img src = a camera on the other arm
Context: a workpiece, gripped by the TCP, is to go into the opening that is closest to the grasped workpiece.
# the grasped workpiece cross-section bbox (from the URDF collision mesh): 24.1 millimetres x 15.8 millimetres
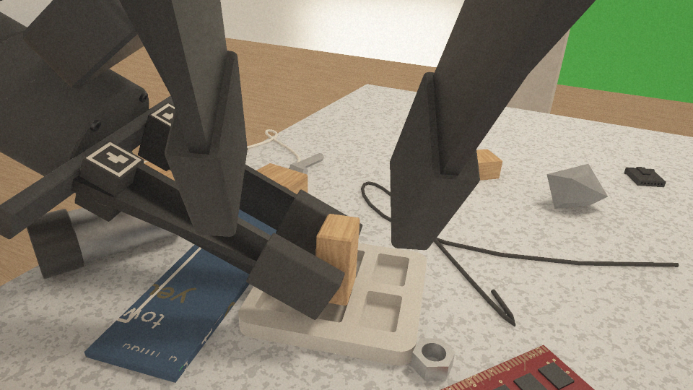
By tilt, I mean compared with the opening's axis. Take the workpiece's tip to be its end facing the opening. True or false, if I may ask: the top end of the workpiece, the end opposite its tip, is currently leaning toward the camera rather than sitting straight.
False
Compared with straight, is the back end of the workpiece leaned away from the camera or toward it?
Away from the camera
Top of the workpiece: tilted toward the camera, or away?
Away
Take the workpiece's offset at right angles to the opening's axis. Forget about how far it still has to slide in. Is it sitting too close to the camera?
No
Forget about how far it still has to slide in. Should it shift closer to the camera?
Yes
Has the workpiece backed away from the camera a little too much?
Yes
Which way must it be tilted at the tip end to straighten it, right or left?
right
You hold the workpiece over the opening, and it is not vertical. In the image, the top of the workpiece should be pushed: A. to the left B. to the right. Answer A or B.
A
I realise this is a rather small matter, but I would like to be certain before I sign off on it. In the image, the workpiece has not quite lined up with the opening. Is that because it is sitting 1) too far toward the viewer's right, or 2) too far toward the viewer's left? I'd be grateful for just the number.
1
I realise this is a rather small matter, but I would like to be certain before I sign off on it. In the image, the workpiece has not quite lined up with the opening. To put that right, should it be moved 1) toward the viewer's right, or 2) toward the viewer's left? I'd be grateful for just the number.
2
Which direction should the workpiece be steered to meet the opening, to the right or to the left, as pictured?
It should be steered to the left.
